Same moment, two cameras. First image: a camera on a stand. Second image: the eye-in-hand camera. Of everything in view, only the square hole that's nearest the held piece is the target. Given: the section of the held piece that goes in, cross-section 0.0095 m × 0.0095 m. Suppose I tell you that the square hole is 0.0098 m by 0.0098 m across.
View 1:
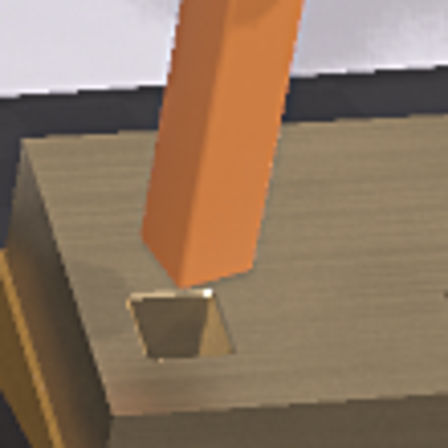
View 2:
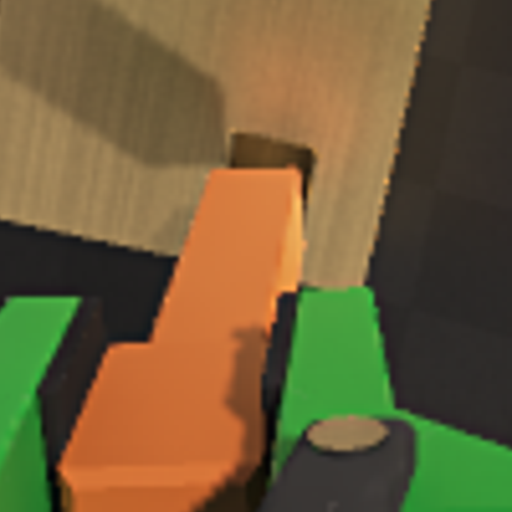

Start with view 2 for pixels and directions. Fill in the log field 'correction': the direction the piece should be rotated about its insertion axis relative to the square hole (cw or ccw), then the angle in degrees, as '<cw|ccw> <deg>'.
cw 15
